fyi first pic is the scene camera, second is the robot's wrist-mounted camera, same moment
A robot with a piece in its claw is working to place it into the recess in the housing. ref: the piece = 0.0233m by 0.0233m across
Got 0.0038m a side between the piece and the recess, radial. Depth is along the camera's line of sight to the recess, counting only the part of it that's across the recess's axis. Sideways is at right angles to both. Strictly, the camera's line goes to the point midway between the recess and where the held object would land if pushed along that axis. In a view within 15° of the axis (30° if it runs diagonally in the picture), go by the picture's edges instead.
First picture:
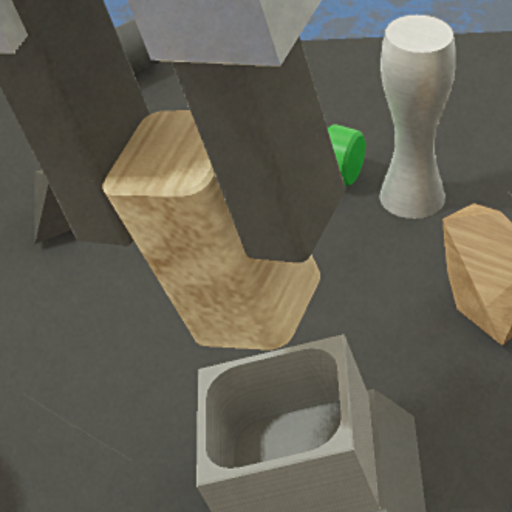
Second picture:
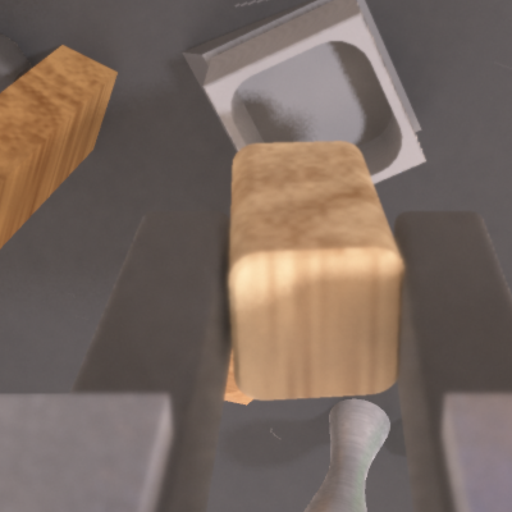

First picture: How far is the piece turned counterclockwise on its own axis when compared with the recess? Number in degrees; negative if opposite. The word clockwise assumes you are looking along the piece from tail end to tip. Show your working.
Across its tip, its midline runs from (214, 306) to (304, 310)
Matched to the recess, that would run from (210, 322) to (308, 293)
So it's rolled about 25° clockwise
=> -25
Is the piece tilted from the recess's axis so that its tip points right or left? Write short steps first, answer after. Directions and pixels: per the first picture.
Tip at (258, 308)
30 mm back along its center line: (201, 202)
If it were straight, that would be at (209, 199)
The difference has a component of 8.6 px left
At about 5.21 px/mm, that's 8.6 / 5.21 = 1.7 mm
Its tail end leans asin(1.7 / 30) = 3° that way, so its tip points right
=> right
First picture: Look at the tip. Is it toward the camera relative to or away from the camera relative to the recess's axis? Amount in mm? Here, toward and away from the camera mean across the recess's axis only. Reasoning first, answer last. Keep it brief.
The first picture: tip at (258, 308), recess at (272, 406)
The second picture: tip at (298, 201), recess at (317, 125)
Let g be the gap along the axis, d the offset away from the first picture's camera, and s the offset to the right in the first picture
s ≈ 6.4 mm
In the first picture it looks 19.6 mm out along the axis: 0.71 g + 0.7 d - 0.01 s = 19.6
In the second picture it looks -4.7 mm across the axis (right is positive): 0.59 d - 0.81 s = -4.7
Solving: g = 26.9 mm, d = 0.8 mm
=> 0.8 mm away
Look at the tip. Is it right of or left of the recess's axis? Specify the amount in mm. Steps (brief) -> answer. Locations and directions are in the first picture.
Tip at (258, 308), recess at (272, 406)
Gap along the axis ≈ 26.9 mm
Pushed straight in, it lands at (297, 392)
Its miss has a component of 28.9 px right
Scale that way ≈ 4.52 px/mm
Offset = 28.9 / 4.52 = 6.4 mm
=> 6.4 mm right
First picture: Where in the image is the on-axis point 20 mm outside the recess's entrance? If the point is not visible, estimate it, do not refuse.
(242, 345)
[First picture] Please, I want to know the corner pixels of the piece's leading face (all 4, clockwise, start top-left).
(234, 268), (322, 271), (285, 350), (194, 344)
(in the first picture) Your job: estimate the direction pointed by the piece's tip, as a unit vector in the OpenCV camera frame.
[0.27, 0.62, 0.74]
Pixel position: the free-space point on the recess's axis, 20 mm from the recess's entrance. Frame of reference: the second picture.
(320, 162)
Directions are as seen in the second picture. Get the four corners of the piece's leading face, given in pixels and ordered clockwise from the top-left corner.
(236, 146), (358, 143), (357, 252), (241, 256)
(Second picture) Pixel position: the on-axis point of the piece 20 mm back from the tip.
(306, 251)
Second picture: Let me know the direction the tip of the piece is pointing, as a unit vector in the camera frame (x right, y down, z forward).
[-0.09, -0.40, 0.91]
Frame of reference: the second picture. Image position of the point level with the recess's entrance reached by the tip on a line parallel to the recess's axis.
(297, 147)
